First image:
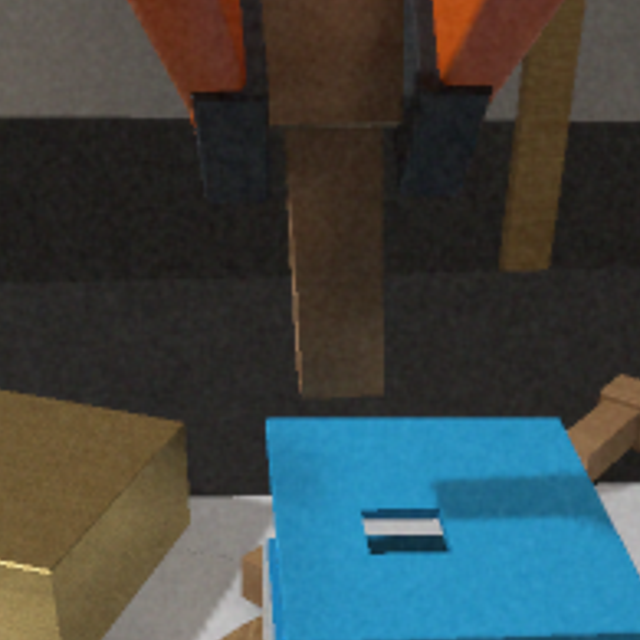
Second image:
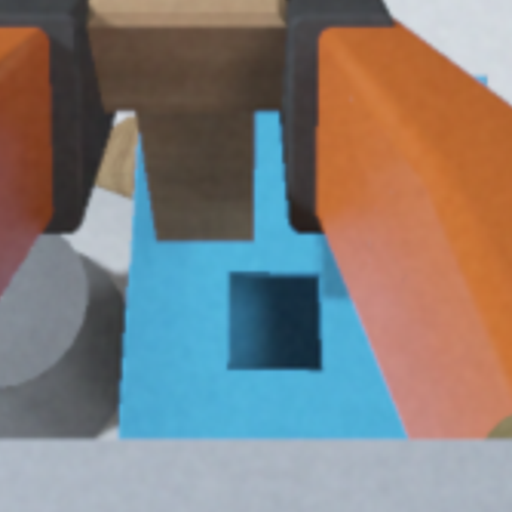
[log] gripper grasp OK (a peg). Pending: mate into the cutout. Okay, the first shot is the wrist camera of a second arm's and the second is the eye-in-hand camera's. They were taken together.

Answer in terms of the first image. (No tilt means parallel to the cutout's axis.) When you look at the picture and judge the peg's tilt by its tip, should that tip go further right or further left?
The tip should go further left.

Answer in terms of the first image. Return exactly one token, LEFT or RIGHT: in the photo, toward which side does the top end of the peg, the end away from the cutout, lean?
LEFT

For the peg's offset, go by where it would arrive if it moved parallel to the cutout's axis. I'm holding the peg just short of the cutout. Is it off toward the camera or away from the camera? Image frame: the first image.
It's off away from the camera.

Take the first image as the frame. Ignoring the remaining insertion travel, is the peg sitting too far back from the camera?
Yes.

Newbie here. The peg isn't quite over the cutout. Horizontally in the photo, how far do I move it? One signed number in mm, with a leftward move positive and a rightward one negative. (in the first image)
-14.0 mm

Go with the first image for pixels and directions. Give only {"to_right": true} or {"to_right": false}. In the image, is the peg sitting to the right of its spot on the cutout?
{"to_right": false}
